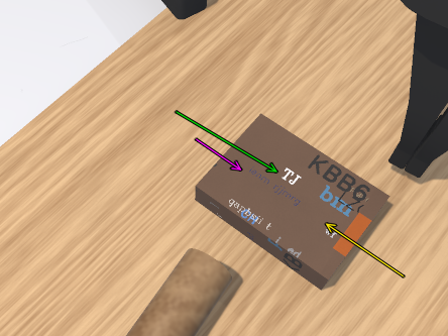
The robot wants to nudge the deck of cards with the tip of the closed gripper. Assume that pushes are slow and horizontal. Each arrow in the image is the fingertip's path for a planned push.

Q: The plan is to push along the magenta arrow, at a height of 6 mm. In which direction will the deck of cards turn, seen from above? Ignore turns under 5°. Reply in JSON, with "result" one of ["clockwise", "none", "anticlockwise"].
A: {"result": "none"}
